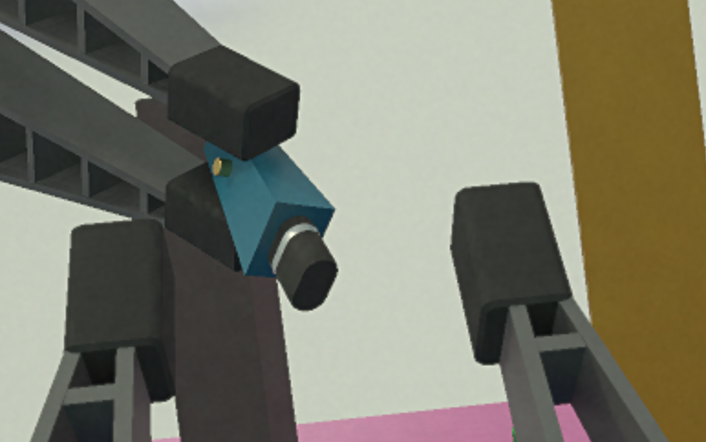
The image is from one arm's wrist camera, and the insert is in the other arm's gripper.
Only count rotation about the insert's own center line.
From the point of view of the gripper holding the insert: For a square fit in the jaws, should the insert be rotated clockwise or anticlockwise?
clockwise
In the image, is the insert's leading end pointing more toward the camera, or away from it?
toward
